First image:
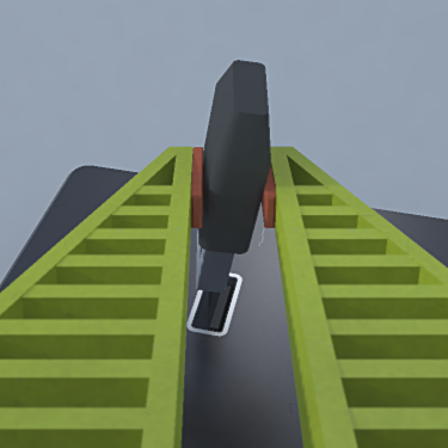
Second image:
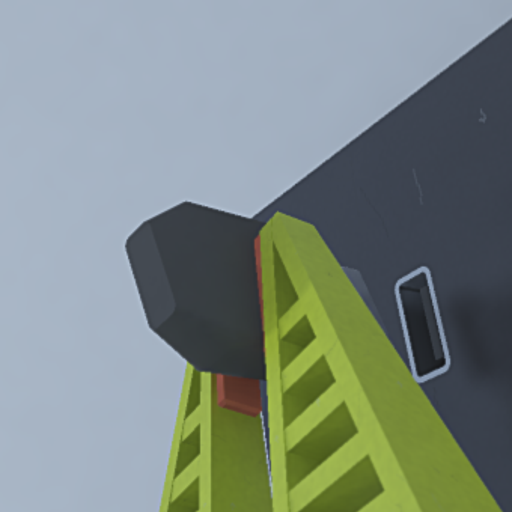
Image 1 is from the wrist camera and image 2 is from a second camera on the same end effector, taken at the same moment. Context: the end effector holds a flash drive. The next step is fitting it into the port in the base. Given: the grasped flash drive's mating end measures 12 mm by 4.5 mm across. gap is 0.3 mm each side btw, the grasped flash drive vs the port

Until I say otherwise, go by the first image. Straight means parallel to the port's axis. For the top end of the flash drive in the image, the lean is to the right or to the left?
right

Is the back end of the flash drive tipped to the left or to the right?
right

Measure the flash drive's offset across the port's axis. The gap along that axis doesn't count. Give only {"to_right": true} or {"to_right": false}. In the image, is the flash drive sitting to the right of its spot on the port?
{"to_right": false}

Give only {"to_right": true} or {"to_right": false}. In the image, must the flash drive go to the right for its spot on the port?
{"to_right": true}

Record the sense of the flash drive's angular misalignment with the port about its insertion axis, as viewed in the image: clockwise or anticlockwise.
anticlockwise

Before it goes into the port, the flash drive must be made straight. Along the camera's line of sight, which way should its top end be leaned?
Away from the camera

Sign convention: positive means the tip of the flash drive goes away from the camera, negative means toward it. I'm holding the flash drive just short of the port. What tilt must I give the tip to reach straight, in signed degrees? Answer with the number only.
-4

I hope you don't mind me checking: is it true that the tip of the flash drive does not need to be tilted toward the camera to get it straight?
No
